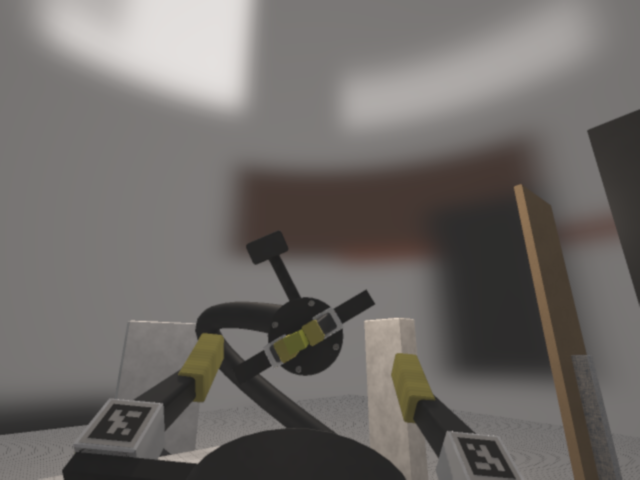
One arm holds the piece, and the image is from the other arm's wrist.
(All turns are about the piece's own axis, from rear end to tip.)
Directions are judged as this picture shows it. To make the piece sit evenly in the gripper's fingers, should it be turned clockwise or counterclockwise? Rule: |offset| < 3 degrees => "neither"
counterclockwise

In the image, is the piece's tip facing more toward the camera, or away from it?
toward
